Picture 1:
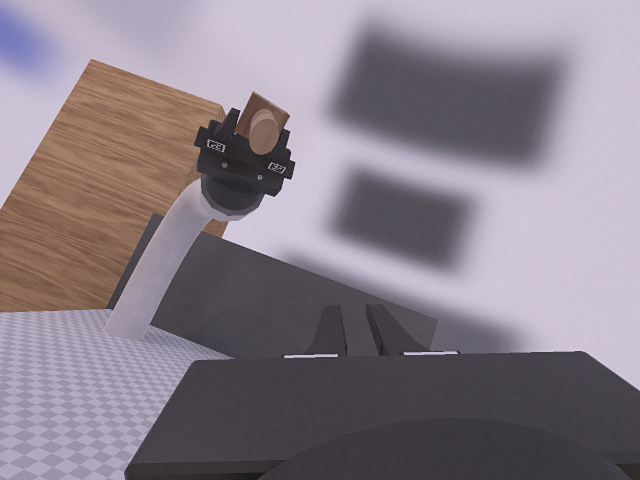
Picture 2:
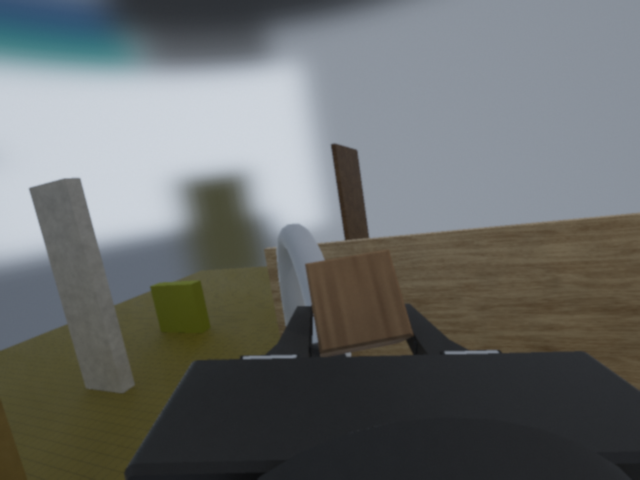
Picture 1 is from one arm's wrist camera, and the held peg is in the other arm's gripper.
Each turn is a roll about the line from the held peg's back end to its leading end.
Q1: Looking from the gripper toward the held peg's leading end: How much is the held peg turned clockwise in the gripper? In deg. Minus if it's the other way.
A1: -9
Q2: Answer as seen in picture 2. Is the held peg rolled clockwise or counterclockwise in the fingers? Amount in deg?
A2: 9° counterclockwise
